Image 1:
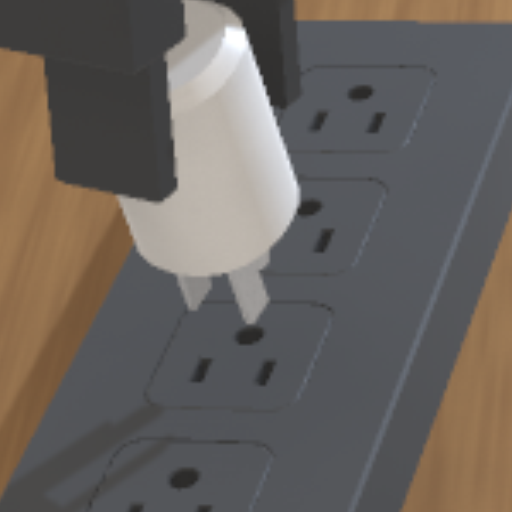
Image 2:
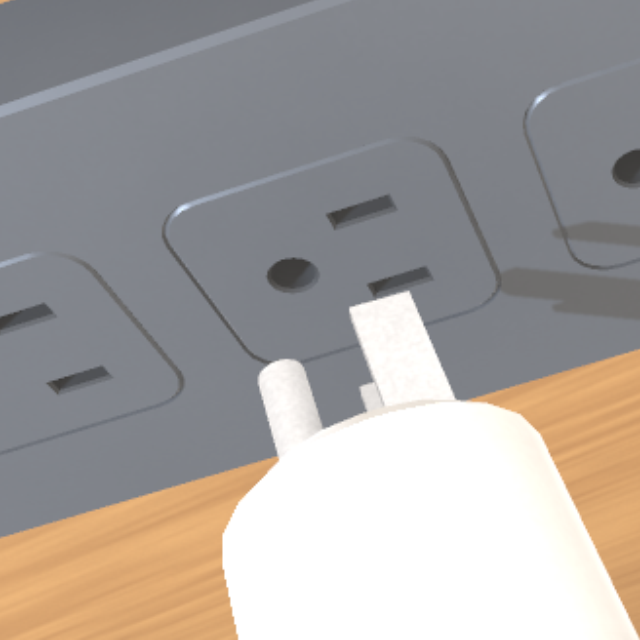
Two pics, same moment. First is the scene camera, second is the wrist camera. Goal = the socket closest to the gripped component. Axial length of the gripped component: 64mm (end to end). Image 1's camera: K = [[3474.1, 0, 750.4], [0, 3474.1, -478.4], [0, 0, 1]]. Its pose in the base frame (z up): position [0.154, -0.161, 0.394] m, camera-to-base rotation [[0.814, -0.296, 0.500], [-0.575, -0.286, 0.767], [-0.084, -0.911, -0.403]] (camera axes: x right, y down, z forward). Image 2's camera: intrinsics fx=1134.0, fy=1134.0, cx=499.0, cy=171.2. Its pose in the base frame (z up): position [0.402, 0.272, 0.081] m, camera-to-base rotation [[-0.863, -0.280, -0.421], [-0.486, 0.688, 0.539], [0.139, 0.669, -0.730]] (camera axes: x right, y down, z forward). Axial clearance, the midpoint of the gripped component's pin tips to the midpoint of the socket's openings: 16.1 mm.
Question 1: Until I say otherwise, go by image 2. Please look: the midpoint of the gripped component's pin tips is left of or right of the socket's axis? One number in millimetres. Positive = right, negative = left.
-1.0
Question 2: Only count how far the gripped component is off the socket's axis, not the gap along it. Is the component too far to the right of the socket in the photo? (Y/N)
N
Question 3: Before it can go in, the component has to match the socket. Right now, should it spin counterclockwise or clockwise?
counterclockwise
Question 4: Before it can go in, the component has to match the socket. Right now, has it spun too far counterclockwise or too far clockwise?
clockwise
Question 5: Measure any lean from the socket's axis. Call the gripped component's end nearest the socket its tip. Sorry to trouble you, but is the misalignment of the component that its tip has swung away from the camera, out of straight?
Yes
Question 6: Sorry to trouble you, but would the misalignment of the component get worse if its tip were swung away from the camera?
Yes
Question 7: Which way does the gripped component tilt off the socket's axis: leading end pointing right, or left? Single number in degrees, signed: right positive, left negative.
-13
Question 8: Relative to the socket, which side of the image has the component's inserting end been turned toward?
Left
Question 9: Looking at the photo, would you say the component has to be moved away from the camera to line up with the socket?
Yes
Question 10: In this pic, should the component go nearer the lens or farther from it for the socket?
Farther
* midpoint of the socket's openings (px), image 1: (240, 354)
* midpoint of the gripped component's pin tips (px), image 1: (243, 285)
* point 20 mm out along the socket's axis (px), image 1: (225, 268)
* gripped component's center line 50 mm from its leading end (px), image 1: (175, 100)
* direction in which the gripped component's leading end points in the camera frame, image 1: [0.16, 0.80, 0.58]
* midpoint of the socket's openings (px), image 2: (340, 261)
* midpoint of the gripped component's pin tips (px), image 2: (335, 355)
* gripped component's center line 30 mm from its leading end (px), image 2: (424, 612)
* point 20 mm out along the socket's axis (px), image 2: (347, 401)
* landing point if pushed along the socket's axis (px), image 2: (331, 244)
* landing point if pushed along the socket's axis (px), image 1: (255, 354)
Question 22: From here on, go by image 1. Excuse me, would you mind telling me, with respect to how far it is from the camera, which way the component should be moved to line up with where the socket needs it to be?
Farther from the camera
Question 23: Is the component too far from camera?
No
